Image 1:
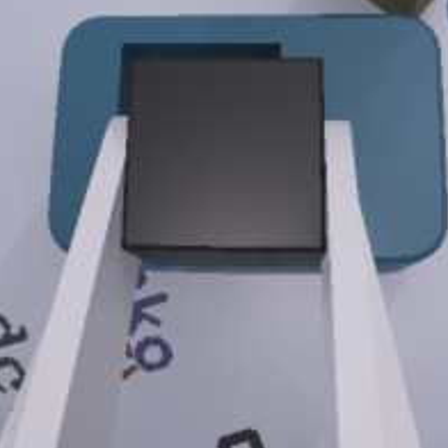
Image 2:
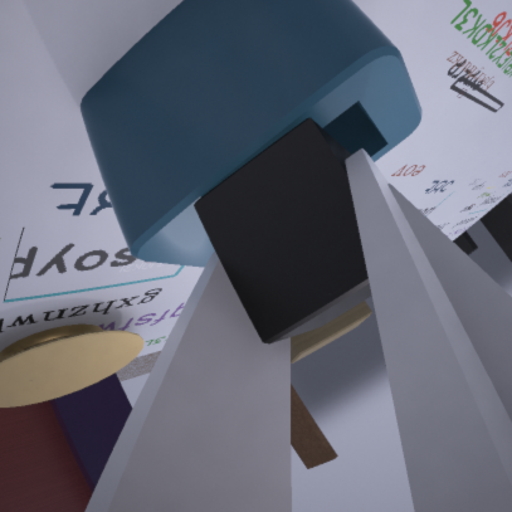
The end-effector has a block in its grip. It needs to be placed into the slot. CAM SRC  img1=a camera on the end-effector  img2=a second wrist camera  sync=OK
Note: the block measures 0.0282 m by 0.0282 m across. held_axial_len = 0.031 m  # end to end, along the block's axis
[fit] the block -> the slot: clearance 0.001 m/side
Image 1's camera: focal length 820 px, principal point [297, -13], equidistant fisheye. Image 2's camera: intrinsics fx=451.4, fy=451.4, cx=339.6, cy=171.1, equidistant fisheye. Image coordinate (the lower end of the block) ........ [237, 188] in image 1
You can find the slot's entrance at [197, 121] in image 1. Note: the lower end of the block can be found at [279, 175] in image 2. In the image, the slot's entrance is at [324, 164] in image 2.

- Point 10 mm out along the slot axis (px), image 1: [188, 108]
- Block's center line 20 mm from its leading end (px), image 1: [229, 166]
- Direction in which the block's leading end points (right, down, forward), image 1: [-0.01, 0.41, 0.91]
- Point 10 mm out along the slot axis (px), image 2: [347, 197]
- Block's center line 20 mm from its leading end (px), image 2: [325, 255]
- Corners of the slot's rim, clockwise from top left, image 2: [244, 189], [358, 100], [388, 143], [299, 211]
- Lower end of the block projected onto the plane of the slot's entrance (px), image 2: [276, 171]
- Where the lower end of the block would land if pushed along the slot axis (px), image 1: [238, 189]

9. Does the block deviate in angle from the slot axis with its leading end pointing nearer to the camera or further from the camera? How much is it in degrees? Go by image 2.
2.1° nearer

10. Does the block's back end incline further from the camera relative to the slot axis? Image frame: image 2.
Yes

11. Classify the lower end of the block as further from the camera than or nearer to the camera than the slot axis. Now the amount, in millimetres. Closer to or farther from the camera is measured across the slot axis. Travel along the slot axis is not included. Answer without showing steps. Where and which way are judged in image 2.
10.8 mm nearer

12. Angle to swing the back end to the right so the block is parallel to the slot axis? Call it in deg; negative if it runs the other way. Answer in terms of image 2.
+2.2

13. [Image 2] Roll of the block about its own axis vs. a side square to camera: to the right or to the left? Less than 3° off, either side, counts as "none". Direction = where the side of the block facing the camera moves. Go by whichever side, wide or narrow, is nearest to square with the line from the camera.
Left

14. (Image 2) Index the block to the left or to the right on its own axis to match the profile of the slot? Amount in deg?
0.6° right

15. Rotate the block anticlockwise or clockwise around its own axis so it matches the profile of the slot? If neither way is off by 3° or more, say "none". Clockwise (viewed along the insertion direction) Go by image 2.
none

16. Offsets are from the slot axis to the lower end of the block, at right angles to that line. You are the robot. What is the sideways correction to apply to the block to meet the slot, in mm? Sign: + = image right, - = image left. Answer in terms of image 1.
-7.7 mm

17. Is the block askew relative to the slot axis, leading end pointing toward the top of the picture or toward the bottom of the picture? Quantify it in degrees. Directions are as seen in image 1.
1.7° down

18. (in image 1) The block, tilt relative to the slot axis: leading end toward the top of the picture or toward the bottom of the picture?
Down
